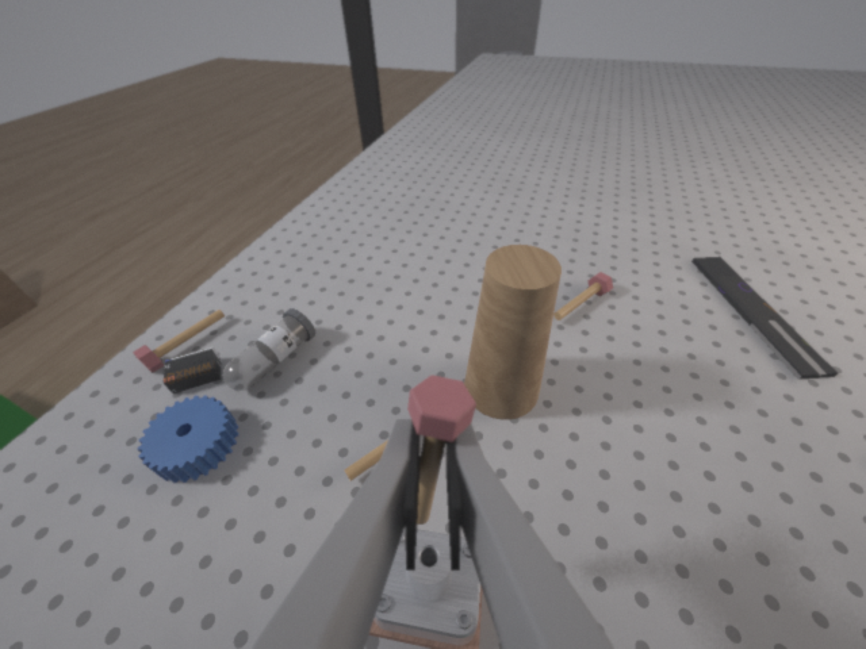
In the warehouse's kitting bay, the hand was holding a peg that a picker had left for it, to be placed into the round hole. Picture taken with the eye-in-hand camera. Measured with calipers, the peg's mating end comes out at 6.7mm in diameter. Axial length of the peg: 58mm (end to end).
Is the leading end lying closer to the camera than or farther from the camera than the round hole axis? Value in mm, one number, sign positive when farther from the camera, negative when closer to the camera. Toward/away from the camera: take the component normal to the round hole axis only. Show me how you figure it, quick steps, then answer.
Leading end at (420, 515), round hole at (429, 556)
Gap along the axis ≈ 26.1 mm
Pushed straight in, it lands at (421, 547)
Its miss has a component of 9.3 px farther from the camera
Scale that way ≈ 2.79 px/mm
Offset = 9.3 / 2.79 = 3.3 mm
Answer: 3.3

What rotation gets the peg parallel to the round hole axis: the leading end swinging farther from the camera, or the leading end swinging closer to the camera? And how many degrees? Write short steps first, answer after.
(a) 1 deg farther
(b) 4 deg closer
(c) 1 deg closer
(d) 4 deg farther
If it were straight, the peg would be seen about 26° from end-on
It's seen about 30° from end-on
Its rear end leans 30 - 26 = 4° farther from the camera, so its leading end points closer to the camera
Answer: d

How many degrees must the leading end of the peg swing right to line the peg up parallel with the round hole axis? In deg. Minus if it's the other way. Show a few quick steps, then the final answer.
Leading end at (420, 515)
50 mm back along its center line: (439, 416)
If it were straight, that would be at (416, 426)
The difference has a component of 23.4 px right
At about 3.65 px/mm, that's 23.4 / 3.65 = 6.4 mm
Its rear end leans asin(6.4 / 50) = 7° that way, so its leading end points left
Answer: 7
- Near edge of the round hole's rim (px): (429, 566)
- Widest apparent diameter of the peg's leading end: 19 px
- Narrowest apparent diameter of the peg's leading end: 18 px
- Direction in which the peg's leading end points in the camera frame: [-0.12, 0.83, 0.55]
